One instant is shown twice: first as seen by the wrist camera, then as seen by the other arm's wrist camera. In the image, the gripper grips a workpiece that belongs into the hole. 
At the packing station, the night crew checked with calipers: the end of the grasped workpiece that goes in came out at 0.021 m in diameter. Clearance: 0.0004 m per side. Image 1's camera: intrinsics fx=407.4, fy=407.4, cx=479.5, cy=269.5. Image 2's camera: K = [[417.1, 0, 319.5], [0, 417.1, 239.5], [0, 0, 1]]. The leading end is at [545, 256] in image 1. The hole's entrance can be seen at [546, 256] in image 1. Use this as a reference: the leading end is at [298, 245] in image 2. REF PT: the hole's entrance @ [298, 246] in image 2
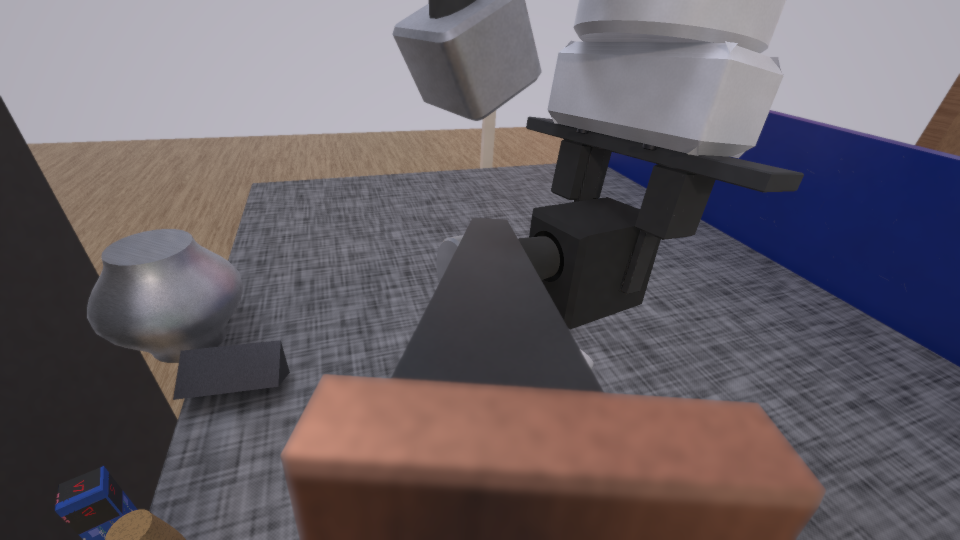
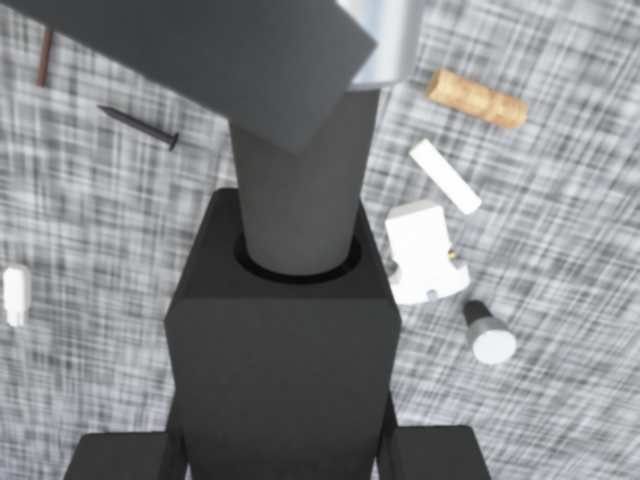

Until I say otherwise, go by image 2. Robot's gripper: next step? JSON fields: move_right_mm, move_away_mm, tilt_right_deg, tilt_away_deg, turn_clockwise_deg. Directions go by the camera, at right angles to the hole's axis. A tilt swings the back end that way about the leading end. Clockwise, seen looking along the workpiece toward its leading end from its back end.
{"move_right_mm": 0.0, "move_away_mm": 0.0, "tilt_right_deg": 0, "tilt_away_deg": 0, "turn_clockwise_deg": 0}
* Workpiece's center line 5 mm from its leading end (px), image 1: [536, 258]
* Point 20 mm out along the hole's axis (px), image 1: [507, 265]
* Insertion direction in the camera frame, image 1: [0.85, -0.19, 0.49]
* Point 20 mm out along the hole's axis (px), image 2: [301, 129]
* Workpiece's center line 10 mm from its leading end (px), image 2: [300, 191]
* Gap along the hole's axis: 0.1 mm
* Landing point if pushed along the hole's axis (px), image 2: [298, 246]
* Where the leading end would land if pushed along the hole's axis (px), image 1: [546, 256]
